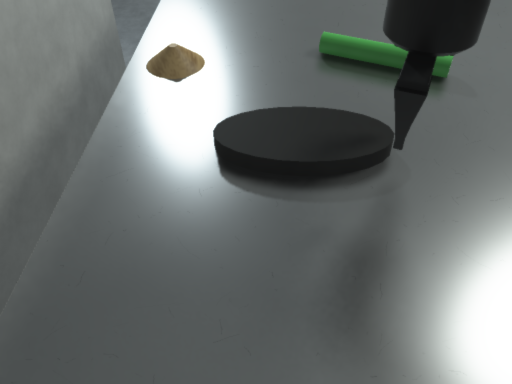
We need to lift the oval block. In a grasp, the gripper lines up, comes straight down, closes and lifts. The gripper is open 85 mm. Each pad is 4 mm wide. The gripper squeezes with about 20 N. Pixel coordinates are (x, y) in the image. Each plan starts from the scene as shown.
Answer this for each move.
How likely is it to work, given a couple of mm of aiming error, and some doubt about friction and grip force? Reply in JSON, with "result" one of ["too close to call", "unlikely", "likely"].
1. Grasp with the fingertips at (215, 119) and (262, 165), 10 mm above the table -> {"result": "unlikely"}
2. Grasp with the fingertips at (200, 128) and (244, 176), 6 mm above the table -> {"result": "unlikely"}
